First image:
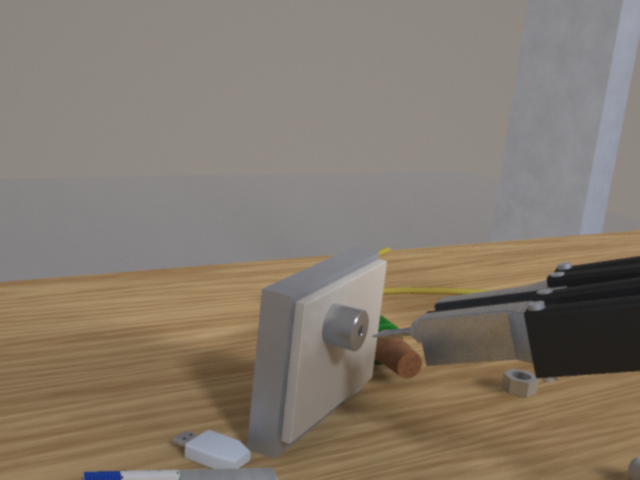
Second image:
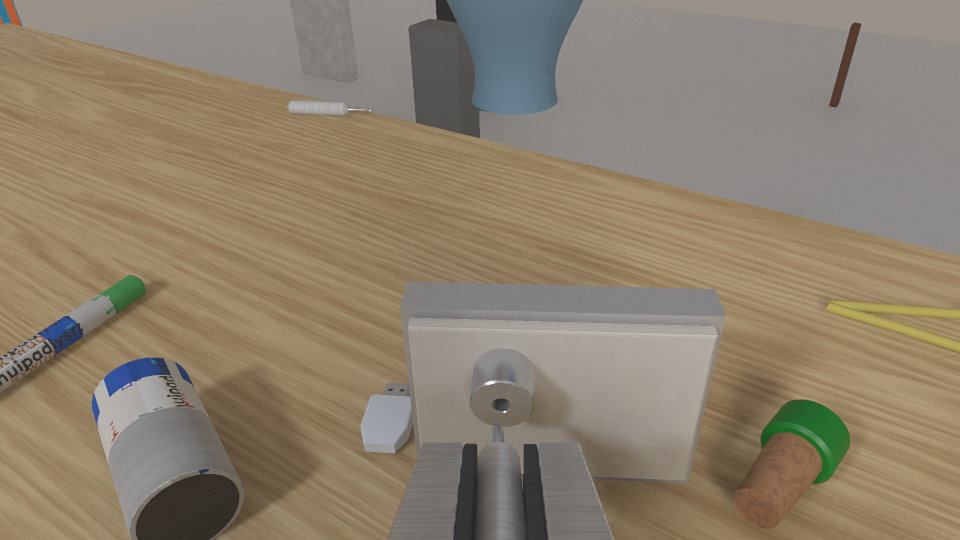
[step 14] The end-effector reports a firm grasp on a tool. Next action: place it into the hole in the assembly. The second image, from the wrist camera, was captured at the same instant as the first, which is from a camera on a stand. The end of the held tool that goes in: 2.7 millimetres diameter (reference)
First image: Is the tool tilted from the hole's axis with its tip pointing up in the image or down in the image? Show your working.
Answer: Tip at (372, 336)
10 mm back along its center line: (400, 332)
If it were straight, that would be at (399, 343)
The difference has a component of 10.5 px up in the image
At about 3.04 px/mm, that's 10.5 / 3.04 = 3.5 mm
Its rear end leans asin(3.5 / 10) = 20° that way, so its tip points down in the image
Answer: Down
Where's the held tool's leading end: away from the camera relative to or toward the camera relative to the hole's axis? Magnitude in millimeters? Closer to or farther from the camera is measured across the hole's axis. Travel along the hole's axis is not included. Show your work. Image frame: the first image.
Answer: The first image: tip at (372, 336), hole at (360, 331)
The second image: tip at (497, 422), hole at (501, 405)
Let g be the gap along the axis, d the offset away from the first image's camera, and s the offset downward in the first image
s ≈ 0.7 mm
In the first image it looks 4.2 mm out along the axis: 0.94 g + 0.34 d = 4.2
In the second image it looks -0.6 mm across the axis (right is positive): 0.95 d - 0.31 s = -0.6
Solving: g = 4.6 mm, d = -0.4 mm
Answer: Toward, 0.4 mm
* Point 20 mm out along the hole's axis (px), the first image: (416, 345)
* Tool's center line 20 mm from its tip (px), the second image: (498, 472)
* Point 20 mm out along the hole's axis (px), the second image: (496, 479)
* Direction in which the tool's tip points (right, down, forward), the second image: [0.00, -0.23, 0.97]
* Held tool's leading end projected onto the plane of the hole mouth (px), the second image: (498, 407)
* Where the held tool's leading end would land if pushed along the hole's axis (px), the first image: (359, 332)
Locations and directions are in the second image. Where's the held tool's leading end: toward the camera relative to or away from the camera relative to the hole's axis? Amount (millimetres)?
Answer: Away, 0.5 mm
